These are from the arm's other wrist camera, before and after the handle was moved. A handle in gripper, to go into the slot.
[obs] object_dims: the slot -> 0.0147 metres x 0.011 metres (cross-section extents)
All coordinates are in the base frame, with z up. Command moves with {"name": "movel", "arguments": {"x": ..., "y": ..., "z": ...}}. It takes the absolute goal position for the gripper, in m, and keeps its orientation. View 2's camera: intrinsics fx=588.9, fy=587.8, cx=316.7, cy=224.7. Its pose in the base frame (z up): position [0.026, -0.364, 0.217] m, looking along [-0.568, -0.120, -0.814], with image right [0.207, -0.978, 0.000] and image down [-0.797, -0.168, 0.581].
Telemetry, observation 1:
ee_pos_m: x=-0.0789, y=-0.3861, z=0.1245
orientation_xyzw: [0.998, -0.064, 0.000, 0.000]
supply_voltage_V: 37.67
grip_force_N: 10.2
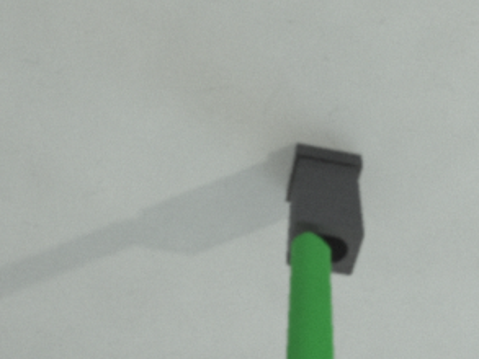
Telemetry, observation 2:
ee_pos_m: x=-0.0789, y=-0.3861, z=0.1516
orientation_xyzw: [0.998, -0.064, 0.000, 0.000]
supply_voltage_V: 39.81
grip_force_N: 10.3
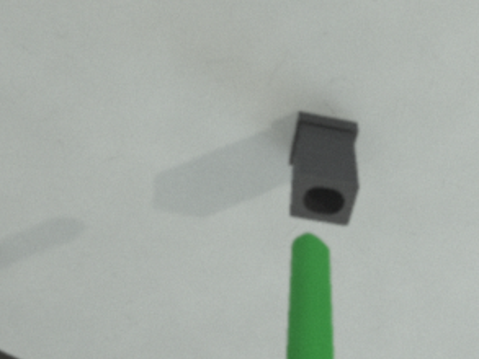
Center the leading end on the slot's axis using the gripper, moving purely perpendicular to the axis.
{"name": "movel", "arguments": {"x": -0.0825, "y": -0.3912, "z": 0.1516}}
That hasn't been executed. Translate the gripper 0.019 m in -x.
{"name": "movel", "arguments": {"x": -0.0979, "y": -0.3861, "z": 0.1516}}
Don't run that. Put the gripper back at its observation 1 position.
{"name": "movel", "arguments": {"x": -0.0789, "y": -0.3861, "z": 0.1245}}
